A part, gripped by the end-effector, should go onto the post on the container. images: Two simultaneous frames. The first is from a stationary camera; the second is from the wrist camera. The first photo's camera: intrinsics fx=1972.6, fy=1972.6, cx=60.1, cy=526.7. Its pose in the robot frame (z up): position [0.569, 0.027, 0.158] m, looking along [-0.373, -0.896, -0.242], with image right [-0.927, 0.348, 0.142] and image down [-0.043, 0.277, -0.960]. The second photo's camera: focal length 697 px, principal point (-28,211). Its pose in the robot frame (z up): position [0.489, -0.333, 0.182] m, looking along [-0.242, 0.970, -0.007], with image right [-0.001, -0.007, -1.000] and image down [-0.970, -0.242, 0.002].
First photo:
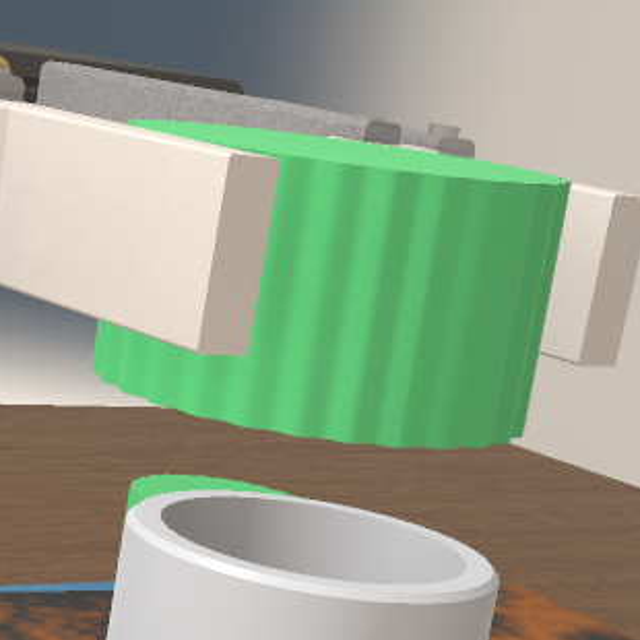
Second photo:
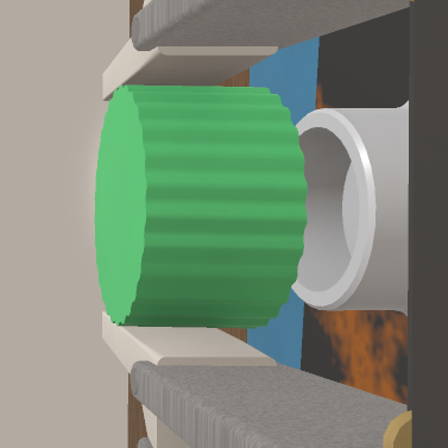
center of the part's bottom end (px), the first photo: (306,395)
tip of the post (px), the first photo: (312,537)
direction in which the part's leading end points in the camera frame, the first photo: [-0.13, 0.96, 0.25]
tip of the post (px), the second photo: (313,209)
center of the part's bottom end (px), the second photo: (249,207)
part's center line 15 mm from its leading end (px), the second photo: (182,206)
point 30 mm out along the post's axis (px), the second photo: (183,209)
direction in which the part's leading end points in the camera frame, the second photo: [1.00, 0.02, 0.01]
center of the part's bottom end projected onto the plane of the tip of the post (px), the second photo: (324,207)
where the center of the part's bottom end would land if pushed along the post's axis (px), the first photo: (283,526)

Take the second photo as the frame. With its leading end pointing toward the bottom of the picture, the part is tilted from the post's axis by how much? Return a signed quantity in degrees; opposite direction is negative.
1.2

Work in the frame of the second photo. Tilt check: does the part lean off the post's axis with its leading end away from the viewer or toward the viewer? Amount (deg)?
0.0°

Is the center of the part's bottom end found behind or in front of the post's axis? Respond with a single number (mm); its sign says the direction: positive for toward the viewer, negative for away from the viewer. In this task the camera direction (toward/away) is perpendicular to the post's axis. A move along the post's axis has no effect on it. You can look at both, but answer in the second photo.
5.1

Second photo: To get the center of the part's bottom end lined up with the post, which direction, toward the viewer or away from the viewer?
away

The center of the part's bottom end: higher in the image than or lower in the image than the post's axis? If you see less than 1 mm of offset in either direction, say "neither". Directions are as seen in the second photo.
neither
